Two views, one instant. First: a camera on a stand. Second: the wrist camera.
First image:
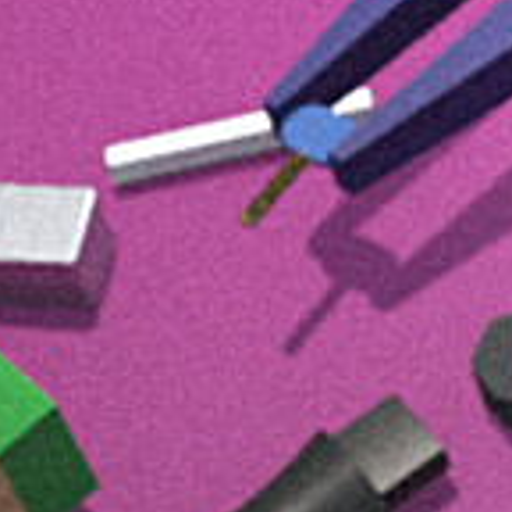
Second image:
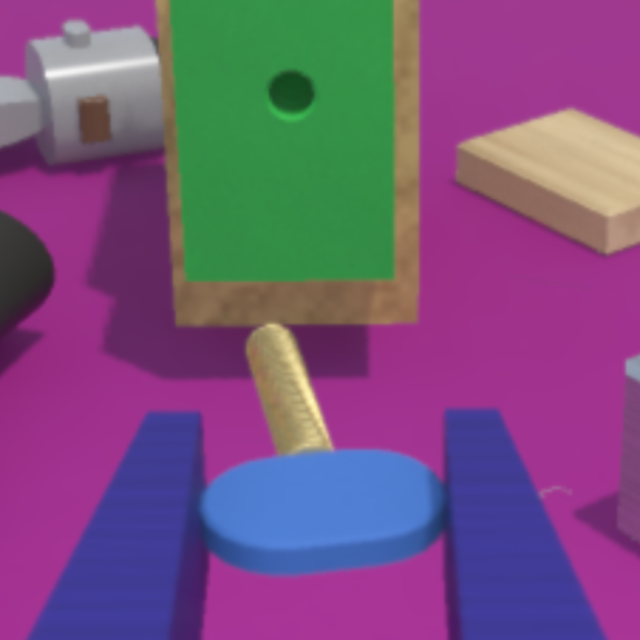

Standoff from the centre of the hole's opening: 53.9 mm
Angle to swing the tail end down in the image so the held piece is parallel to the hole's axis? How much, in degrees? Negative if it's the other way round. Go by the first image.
9
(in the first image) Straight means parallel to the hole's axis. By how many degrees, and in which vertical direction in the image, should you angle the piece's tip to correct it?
9° up
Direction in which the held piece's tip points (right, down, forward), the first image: [-0.51, 0.72, -0.48]
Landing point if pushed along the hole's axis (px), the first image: (35, 400)
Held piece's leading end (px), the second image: (270, 346)
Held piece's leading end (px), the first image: (245, 223)
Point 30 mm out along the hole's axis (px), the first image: (153, 299)
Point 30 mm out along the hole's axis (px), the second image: (282, 219)
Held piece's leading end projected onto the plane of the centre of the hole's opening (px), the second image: (289, 96)
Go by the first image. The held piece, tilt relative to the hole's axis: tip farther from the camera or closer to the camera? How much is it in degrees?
Closer, 6°
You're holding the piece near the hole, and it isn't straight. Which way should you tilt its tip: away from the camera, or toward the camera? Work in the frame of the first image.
away
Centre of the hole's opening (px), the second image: (291, 95)
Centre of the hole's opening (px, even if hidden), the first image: (34, 399)
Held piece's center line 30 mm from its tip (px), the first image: (337, 116)
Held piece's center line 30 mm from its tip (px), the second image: (338, 553)
